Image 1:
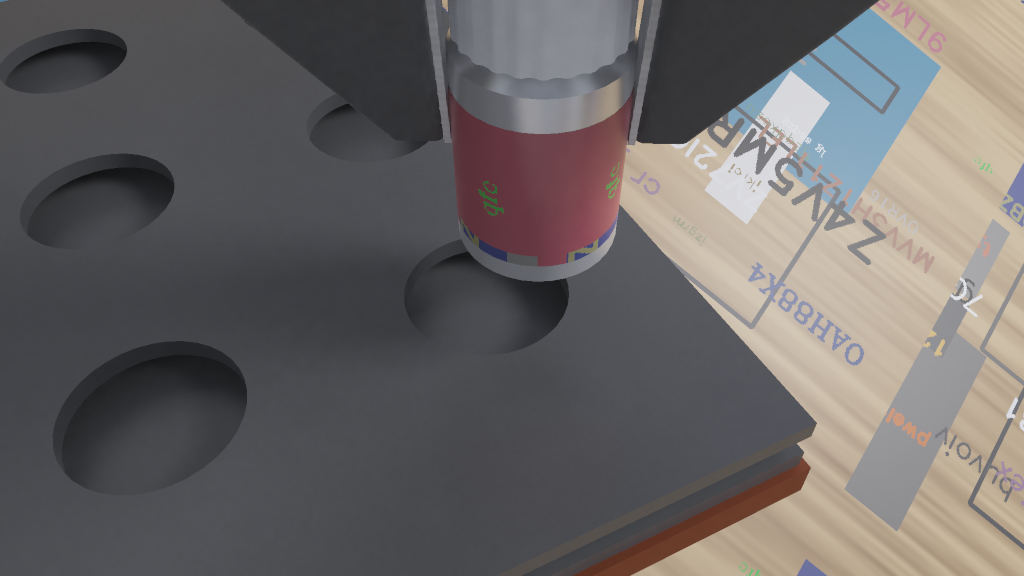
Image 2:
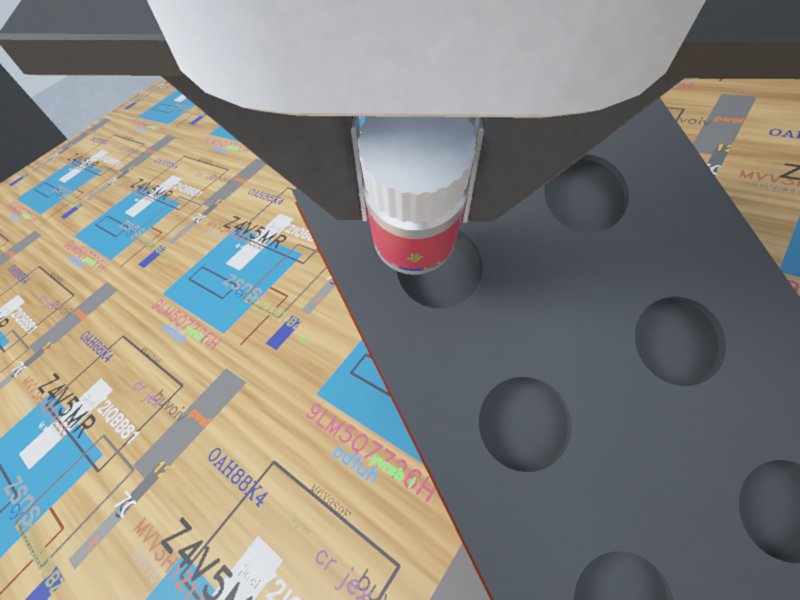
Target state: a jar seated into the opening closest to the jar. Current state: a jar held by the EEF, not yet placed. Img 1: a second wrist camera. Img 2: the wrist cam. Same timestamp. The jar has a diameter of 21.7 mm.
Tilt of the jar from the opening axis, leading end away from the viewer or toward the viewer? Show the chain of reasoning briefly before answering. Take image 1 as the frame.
If it were straight, the jar would be seen about 48° from end-on
It's seen about 44° from end-on
Its back end leans 48 - 44 = 4° toward the viewer, so its leading end points away from the viewer
Final answer: Away
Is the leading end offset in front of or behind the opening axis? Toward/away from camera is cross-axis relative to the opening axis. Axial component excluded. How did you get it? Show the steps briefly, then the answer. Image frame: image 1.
Image 1: leading end at (537, 232), opening at (486, 291)
Image 2: leading end at (414, 238), opening at (439, 266)
Let g be the gap along the axis, d the offset away from image 1's camera, and s the offset to the right in image 1
s ≈ 7.6 mm
In image 1 it looks 8.0 mm out along the axis: 0.69 g + 0.72 d - 0.03 s = 8.0
In image 2 it looks 5.8 mm out along the axis: 0.27 g - 0.93 d - 0.25 s = 5.8
Solving: g = 15.8 mm, d = -3.7 mm
Final answer: In front
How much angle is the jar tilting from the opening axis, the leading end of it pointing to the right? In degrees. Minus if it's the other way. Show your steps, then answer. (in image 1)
Leading end at (537, 232)
30 mm back along its center line: (541, 47)
If it were straight, that would be at (541, 39)
The difference has a component of 0.0 px to the left
At about 8.74 px/mm, that's 0.0 / 8.74 = 0.0 mm
Its back end leans asin(0.0 / 30) = 0° that way
Final answer: 0
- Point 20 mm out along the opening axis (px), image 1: (482, 192)
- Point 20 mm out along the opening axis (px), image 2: (444, 245)
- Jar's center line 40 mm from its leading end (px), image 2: (416, 156)
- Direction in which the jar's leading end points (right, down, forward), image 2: [0.02, 0.25, 0.97]
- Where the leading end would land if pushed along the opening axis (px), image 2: (413, 255)
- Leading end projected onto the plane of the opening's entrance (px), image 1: (535, 308)
